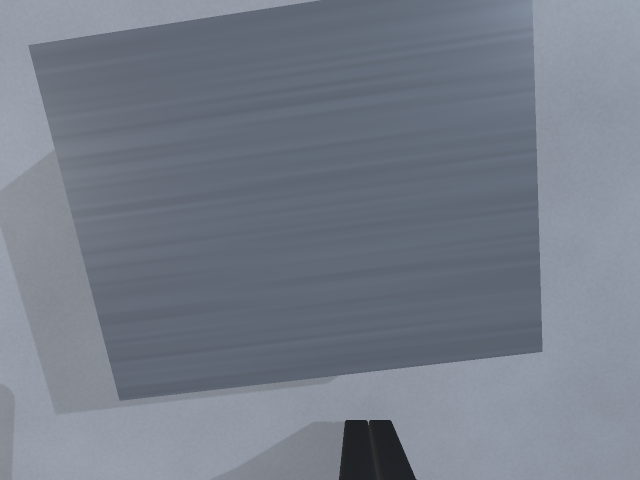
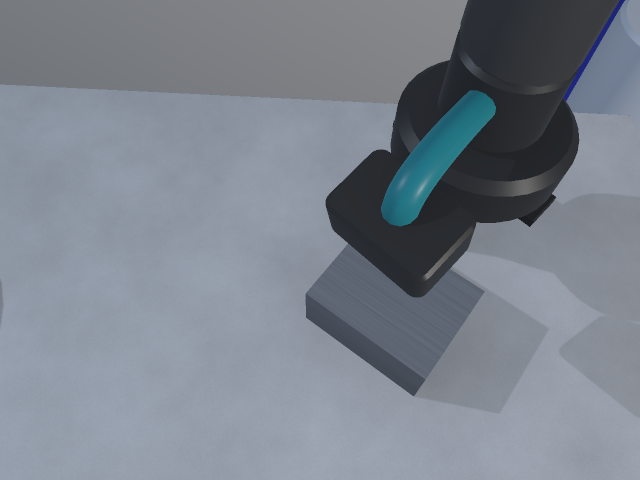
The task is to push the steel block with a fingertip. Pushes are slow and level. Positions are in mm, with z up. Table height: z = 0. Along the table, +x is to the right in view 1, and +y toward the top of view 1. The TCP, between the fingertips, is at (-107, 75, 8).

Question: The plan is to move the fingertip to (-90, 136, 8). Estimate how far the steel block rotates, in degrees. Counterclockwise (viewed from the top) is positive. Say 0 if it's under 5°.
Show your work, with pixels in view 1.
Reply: The push goes from (367, 460) to (455, 212).
In view 1, it goes mostly up.
The center of mass is at (307, 198). Projected to the push's height, it's at (309, 194).
The push's line passes right of the center of mass.
Pushing up, right of the center of mass, turns it counterclockwise.
Answer: 37
